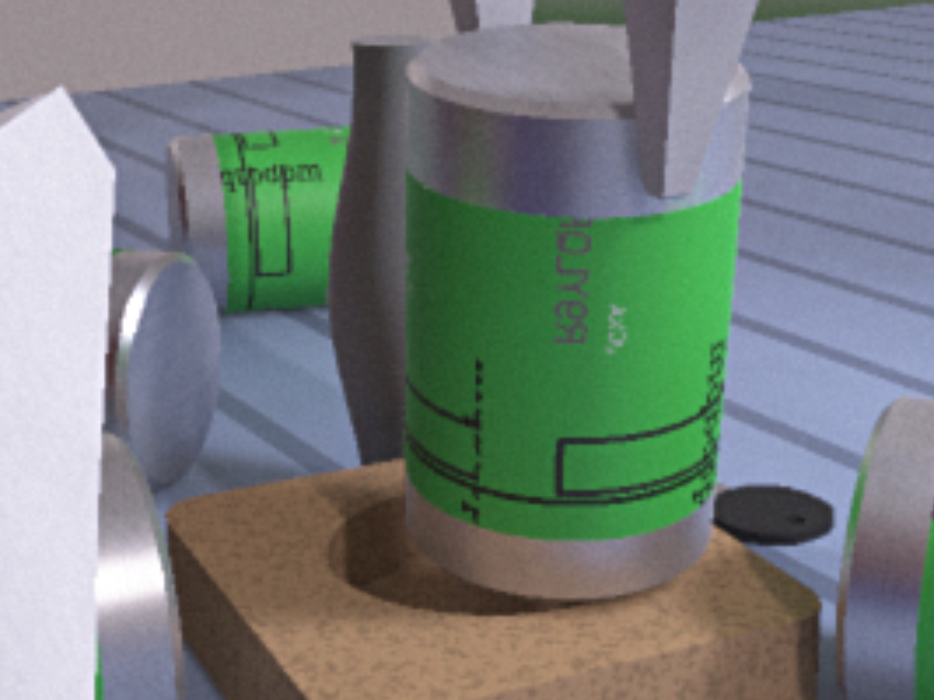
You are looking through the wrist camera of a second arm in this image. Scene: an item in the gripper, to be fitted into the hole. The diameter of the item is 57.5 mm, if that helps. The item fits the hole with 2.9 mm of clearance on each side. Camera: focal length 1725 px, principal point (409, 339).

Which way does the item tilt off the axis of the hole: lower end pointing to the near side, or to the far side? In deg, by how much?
6° to the far side
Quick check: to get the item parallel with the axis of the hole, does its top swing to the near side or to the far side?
Far side
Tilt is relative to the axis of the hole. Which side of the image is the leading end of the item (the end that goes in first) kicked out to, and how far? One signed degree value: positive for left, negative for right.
2°
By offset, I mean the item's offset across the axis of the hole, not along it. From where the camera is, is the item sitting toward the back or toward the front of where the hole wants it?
front
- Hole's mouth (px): (490, 536)
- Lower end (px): (556, 526)
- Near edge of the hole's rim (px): (487, 610)
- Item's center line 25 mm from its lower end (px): (562, 407)
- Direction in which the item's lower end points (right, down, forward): [-0.01, 0.92, 0.40]
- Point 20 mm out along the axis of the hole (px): (489, 439)
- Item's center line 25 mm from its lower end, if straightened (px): (557, 401)
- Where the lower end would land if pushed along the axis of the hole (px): (556, 549)
